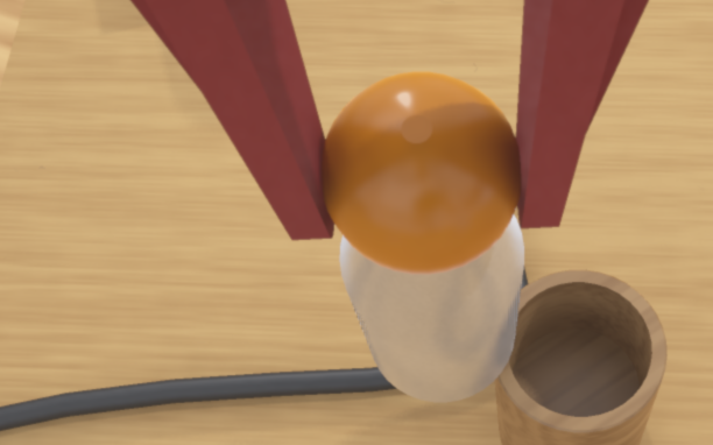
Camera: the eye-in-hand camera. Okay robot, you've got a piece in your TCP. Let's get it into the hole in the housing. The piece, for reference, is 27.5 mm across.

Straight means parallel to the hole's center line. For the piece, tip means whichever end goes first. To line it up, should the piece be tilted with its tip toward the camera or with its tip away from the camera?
Tilt it 7° with its tip toward the camera.
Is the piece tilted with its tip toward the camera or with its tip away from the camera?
It's tilted 7° with its tip away from the camera.
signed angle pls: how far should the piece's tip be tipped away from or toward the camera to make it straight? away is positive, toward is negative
-7°
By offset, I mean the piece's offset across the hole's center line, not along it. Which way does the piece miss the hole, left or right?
left
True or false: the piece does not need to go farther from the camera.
True
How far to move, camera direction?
2.0 mm toward the camera.
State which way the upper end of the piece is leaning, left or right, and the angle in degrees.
Right, 2 degrees
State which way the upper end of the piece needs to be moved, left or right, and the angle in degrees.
Left, 2 degrees
